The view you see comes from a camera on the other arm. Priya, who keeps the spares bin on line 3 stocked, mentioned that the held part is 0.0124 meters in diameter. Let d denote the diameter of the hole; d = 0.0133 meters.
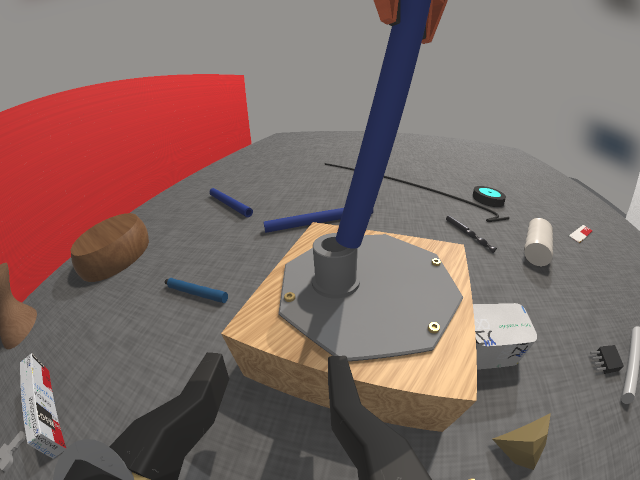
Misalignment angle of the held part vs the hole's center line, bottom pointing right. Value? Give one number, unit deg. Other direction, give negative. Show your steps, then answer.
Bottom at x=348, y=240
50 mm back along its center line: x=379, y=135
If it were straight, that would be at x=347, y=131
The difference has a component of 32.4 px right
At about 2.53 px/mm, that's 32.4 / 2.53 = 12.8 mm
Its top leans asin(12.8 / 50) = 15° that way, so its bottom points left
So: -15
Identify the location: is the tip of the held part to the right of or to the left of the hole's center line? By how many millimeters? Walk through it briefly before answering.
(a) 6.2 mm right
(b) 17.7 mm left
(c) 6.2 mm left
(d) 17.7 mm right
Bottom at x=348, y=240, hole at x=335, y=244
Gap along the axis ≈ 1.7 mm
Pushed straight in, it lands at x=348, y=243
Its miss has a component of 13.2 px right
Scale that way ≈ 2.12 px/mm
Offset = 13.2 / 2.12 = 6.2 mm
So: a
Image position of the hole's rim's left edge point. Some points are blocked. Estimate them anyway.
x=321, y=244
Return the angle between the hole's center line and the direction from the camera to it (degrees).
57 degrees
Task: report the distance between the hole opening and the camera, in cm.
12.2 cm
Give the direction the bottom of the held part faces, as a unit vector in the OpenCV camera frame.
[-0.21, 0.83, 0.52]
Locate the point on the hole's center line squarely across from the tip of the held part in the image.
x=335, y=241
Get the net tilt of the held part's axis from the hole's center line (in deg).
15 degrees
